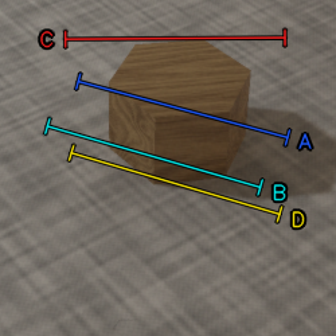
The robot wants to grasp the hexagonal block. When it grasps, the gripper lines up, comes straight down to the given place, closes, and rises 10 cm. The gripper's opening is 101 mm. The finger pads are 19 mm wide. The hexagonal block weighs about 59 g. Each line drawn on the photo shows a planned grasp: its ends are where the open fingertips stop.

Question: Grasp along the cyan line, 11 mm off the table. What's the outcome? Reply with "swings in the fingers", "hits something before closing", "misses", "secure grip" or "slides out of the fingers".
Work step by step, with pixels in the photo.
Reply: Open fingertips: (47, 126) and (260, 187)
Way in: clear.
The fingers overlap it by 26 mm from their tips.
They meet a corner or a slope.
That's too steep for friction to hold.
Answer: slides out of the fingers
